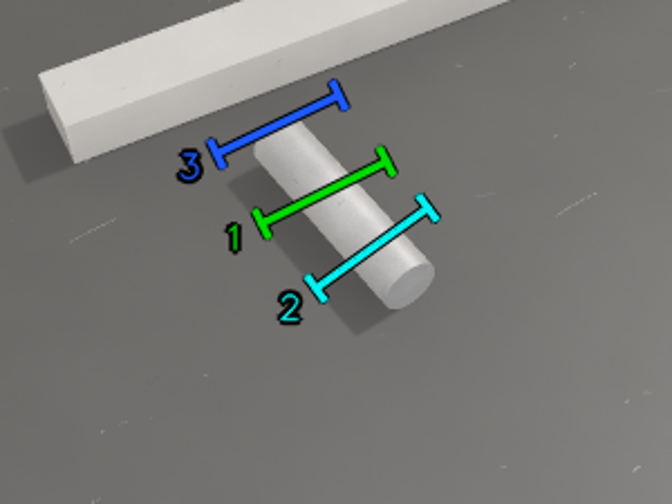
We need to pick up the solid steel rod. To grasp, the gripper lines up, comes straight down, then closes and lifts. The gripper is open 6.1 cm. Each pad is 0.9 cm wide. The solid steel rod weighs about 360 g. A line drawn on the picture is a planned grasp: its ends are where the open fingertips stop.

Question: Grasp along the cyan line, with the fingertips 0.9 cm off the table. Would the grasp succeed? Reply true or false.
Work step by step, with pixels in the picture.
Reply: Open fingertips: [316, 288] and [427, 207]
Way in: clear.
The fingers overlap it by 1.6 cm from their tips.
Width at the pads: 2.5 cm
Once gripped, the pads press on it about 5° from head-on.
Weight: about 360 g
Center of mass: [342, 210], 2.1 cm horizontally from the middle of where it's gripped
The pads can hold that.
Answer: true
